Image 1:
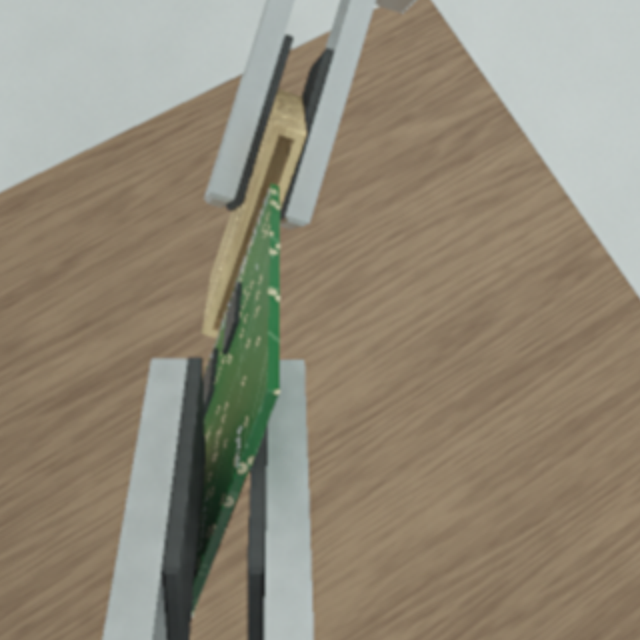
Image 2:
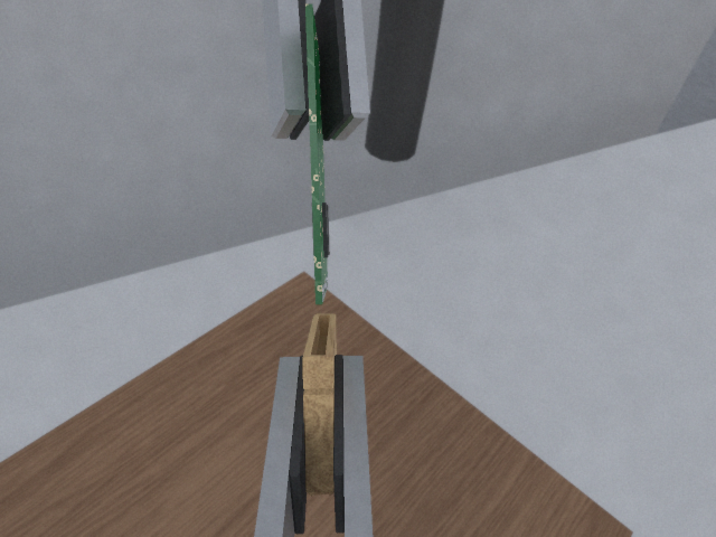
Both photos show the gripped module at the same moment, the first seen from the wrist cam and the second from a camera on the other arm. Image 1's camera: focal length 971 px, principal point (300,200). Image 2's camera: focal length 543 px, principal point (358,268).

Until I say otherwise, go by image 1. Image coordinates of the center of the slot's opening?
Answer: (252,237)
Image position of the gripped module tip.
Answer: (240,281)
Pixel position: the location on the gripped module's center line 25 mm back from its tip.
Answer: (235,350)
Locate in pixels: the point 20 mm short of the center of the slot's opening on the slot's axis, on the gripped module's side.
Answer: (249,279)
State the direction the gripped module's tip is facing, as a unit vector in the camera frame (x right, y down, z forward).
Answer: [-0.02, -0.38, 0.93]
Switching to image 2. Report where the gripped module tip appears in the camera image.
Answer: (322,294)
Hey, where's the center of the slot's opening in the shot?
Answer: (321,331)
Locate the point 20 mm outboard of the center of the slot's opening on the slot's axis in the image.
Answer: (320,254)
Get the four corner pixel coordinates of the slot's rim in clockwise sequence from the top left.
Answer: (319,314), (330,314), (325,355), (310,355)
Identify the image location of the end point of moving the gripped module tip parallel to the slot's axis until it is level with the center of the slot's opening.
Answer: (323,326)
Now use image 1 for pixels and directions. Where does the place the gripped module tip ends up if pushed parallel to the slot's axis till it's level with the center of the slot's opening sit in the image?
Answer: (242,263)
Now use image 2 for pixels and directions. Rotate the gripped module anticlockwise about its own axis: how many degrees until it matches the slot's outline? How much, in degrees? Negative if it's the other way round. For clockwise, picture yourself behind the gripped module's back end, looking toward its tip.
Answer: 0
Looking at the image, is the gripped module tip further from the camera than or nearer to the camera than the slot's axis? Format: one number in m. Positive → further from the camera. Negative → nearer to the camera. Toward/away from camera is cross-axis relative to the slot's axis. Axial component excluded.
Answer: +0.006
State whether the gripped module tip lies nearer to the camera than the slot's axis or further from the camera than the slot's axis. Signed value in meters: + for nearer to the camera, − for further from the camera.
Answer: -0.006
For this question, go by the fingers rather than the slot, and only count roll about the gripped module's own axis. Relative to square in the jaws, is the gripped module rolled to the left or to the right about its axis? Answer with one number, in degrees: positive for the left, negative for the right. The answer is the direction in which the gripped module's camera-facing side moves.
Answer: +18
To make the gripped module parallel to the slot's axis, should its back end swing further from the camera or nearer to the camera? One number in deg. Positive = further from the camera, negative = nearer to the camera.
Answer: -3
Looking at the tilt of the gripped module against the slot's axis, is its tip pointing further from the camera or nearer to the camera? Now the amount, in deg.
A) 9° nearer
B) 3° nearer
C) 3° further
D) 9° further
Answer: B
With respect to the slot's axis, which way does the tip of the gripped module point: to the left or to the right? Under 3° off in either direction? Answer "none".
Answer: none
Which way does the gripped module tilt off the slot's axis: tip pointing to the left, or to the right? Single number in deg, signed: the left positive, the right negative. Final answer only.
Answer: -1
